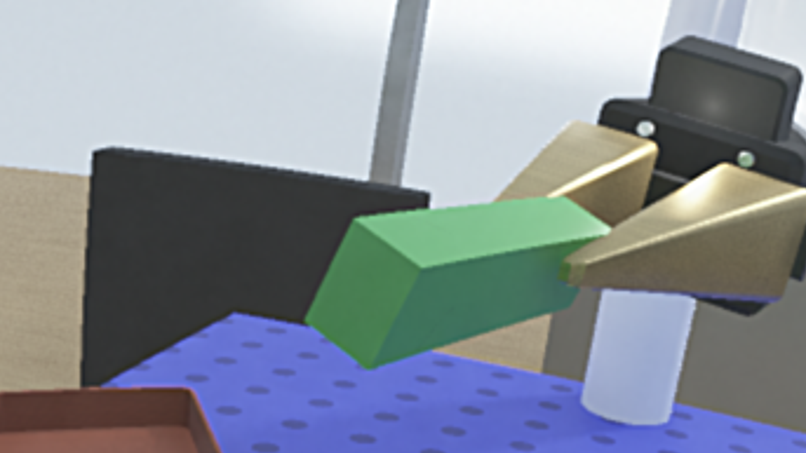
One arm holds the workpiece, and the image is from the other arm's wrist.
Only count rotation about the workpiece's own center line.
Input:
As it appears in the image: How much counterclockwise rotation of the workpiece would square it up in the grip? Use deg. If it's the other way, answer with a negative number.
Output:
17
